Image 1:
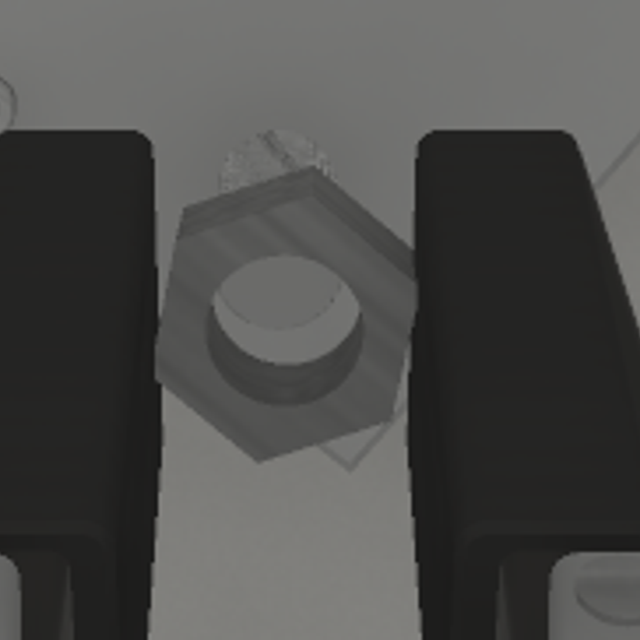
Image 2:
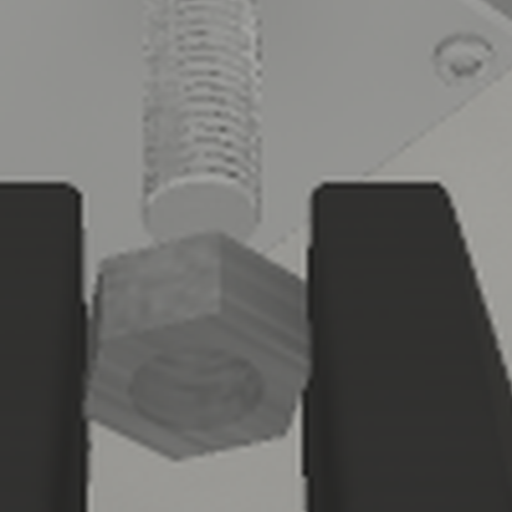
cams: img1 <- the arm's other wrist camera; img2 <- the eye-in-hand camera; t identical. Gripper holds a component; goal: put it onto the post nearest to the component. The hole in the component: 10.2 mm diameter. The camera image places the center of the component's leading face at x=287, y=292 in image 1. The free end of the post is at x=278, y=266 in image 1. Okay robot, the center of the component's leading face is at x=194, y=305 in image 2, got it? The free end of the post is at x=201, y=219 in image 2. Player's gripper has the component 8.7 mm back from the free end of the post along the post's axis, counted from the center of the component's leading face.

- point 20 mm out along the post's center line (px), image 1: x=279, y=345
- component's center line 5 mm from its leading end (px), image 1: x=285, y=315
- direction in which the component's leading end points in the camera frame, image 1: [0.02, -0.25, 0.97]
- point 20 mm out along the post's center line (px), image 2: x=201, y=418
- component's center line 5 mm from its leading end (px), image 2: x=195, y=354
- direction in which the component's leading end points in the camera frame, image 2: [-0.02, -0.73, 0.68]
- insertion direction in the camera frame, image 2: [0.00, -0.75, 0.66]
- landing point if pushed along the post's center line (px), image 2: x=194, y=222
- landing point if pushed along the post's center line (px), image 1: x=286, y=261
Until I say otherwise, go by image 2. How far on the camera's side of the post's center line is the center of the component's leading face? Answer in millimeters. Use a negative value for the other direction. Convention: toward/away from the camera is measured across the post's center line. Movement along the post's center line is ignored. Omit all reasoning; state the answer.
-0.4
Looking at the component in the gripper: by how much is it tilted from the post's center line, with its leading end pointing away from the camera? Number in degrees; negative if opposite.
2
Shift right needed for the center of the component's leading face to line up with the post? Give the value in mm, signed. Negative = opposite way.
0.6
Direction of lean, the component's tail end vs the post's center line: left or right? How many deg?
1° right
